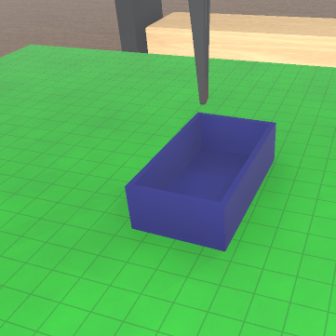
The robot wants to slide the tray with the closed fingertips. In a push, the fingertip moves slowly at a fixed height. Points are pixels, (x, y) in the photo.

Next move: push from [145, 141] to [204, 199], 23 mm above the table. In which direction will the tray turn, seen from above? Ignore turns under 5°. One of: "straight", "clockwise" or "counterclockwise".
counterclockwise
